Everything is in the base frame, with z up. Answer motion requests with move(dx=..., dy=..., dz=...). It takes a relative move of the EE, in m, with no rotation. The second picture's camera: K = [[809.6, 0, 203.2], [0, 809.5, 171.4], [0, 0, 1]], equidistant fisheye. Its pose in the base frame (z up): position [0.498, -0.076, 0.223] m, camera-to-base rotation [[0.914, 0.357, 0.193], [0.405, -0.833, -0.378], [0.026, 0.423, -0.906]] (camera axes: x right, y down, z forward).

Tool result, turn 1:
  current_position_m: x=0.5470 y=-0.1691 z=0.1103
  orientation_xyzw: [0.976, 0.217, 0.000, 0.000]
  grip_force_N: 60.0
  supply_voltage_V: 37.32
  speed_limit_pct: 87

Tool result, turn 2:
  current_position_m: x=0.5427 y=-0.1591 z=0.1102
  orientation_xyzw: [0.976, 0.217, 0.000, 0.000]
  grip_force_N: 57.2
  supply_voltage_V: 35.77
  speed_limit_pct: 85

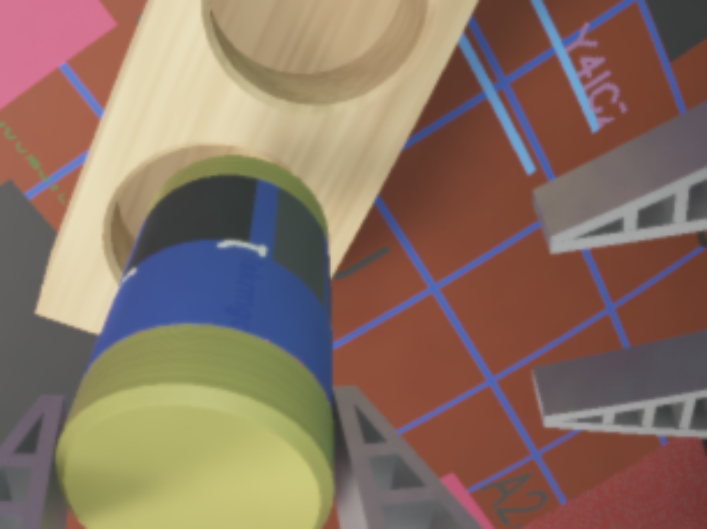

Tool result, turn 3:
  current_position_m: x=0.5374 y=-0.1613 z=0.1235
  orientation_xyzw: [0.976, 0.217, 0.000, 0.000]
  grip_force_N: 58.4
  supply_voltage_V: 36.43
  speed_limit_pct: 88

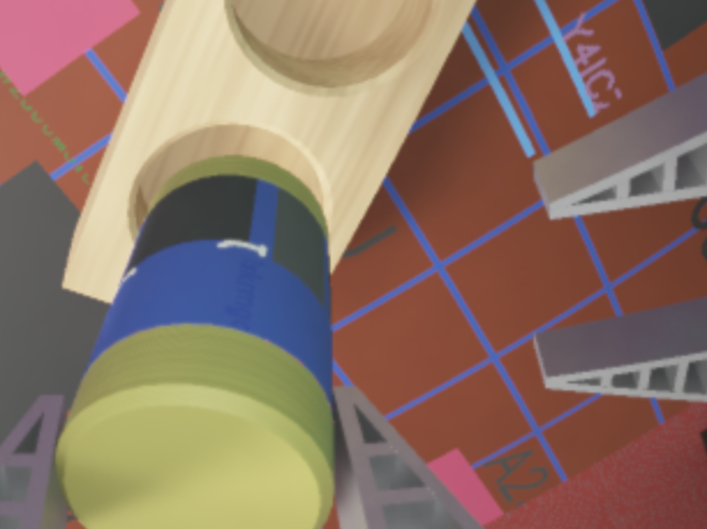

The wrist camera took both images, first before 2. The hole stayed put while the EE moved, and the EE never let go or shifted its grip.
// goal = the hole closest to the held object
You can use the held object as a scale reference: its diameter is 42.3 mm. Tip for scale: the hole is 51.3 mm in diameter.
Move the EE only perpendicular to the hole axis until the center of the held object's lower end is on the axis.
move(dx=0.0044, dy=-0.0093, dz=0.0000)
